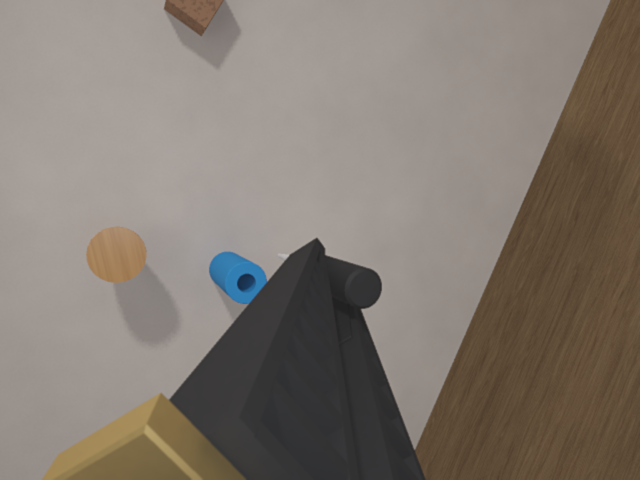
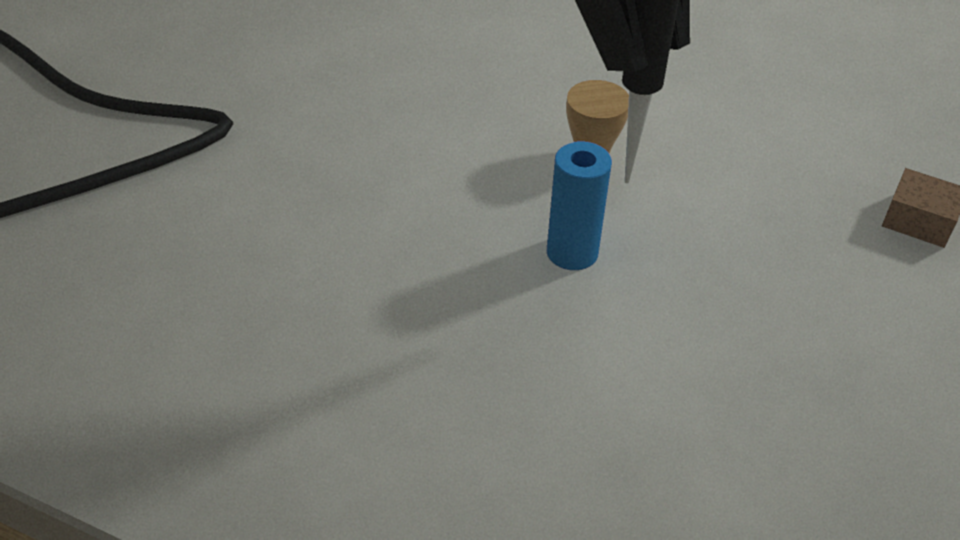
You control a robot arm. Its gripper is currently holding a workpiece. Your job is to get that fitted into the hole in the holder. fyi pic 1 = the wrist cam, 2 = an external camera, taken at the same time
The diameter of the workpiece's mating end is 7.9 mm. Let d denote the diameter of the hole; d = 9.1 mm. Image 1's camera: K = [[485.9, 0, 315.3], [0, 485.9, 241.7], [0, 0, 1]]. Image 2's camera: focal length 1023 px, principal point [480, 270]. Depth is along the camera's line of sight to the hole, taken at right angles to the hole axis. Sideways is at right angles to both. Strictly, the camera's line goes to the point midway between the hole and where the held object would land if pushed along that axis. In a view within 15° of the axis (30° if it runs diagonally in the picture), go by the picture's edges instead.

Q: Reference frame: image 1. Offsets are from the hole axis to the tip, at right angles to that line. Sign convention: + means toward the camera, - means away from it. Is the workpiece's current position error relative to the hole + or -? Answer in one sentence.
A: The error is -.
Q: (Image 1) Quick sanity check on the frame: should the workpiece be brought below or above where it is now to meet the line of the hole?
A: Below
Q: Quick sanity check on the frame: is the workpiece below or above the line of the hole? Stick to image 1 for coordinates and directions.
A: Above
